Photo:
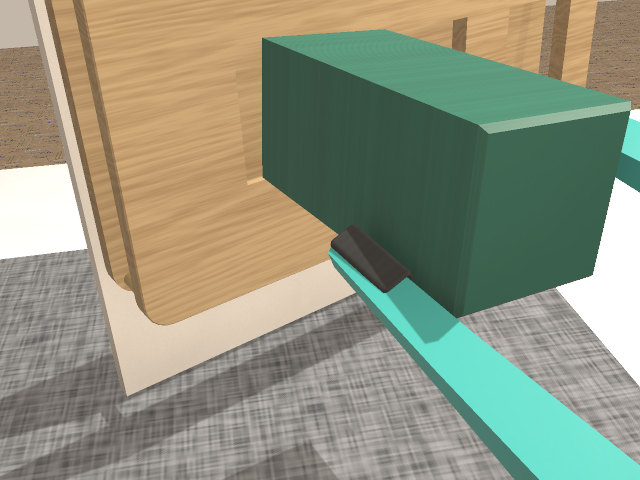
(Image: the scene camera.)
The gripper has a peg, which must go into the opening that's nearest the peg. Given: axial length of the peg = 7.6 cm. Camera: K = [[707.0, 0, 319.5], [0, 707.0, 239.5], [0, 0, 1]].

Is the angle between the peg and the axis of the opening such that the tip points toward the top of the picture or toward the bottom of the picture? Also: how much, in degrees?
up, 3°
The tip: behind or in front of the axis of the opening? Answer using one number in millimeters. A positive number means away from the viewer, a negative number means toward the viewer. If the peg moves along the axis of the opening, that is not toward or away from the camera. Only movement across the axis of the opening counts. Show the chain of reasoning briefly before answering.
Tip at [321, 101], opening at [291, 116]
Gap along the axis ≈ 28.7 mm
Pushed straight in, it lands at [261, 78]
Its miss has a component of 42.2 px toward the viewer
Scale that way ≈ 2.84 px/mm
Offset = 42.2 / 2.84 = 14.9 mm
So: -14.9
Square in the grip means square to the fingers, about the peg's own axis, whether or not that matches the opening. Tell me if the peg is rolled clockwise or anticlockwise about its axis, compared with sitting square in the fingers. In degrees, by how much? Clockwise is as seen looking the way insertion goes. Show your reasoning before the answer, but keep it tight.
Across its tip, its midline runs from [319, 161] to [323, 37]
Square in the fingers, that would run from [344, 150] to [295, 47]
So it's rolled about 28° clockwise
So: clockwise, 28°
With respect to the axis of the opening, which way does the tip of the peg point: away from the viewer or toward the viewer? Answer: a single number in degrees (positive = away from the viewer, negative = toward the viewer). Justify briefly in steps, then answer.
Tip at [321, 101]
50 mm back along its center line: [447, 164]
If it were straight, that would be at [467, 159]
The difference has a component of 14.8 px toward the viewer
At about 3.21 px/mm, that's 14.8 / 3.21 = 4.6 mm
Its rear end leans asin(4.6 / 50) = 5° that way, so its tip points away from the viewer
So: +5
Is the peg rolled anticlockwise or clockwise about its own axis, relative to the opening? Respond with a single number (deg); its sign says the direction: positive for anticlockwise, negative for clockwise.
-6
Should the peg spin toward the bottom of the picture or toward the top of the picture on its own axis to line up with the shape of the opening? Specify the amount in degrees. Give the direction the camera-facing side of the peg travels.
down, 6°
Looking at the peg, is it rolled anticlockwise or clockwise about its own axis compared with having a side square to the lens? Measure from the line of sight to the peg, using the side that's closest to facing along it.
anticlockwise
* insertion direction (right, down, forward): [-0.58, -0.37, 0.72]
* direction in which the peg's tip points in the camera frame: [-0.50, -0.40, 0.77]
